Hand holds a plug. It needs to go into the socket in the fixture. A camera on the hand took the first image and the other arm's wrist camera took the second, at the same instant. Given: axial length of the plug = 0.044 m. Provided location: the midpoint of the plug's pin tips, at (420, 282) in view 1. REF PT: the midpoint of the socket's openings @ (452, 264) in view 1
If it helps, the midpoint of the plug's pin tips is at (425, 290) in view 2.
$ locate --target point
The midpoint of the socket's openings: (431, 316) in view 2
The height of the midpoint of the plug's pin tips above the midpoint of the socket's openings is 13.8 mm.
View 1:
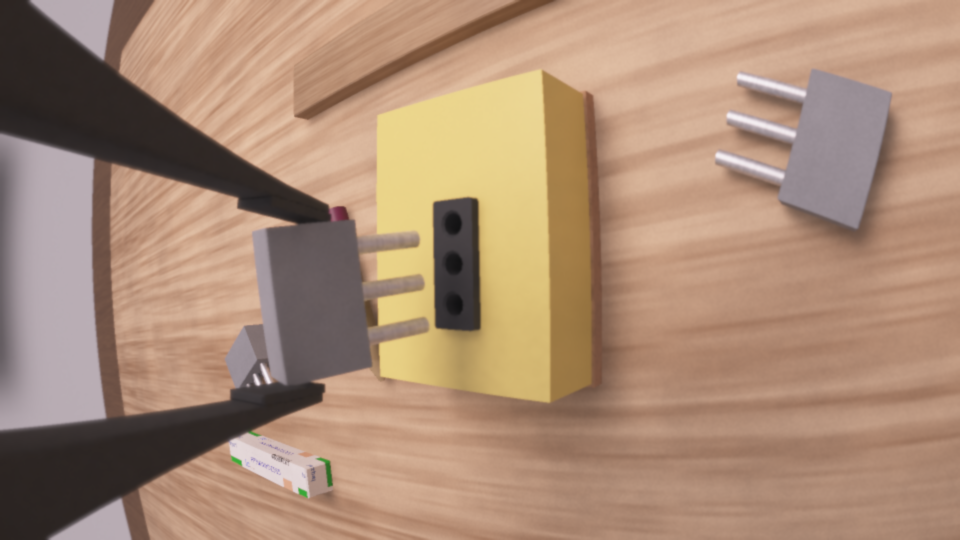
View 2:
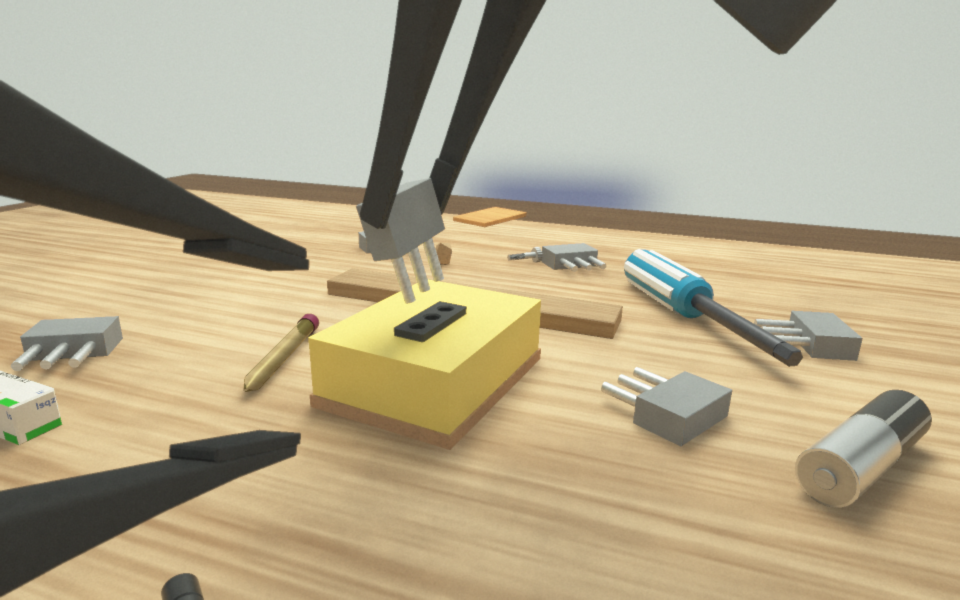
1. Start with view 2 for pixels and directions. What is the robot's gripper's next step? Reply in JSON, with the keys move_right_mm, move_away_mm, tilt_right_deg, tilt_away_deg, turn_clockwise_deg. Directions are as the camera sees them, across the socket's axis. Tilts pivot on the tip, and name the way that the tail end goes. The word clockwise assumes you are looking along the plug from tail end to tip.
{"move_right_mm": 2.8, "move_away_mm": 4.1, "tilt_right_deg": 16, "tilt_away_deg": -2, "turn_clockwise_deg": 0}
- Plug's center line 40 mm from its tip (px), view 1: (282, 304)
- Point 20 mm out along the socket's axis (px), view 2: (431, 273)
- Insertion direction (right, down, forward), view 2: [-0.02, 0.94, 0.34]
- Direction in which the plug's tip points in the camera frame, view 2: [0.25, 0.91, 0.31]
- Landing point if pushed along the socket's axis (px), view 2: (425, 320)
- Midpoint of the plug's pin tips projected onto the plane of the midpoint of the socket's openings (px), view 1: (452, 280)
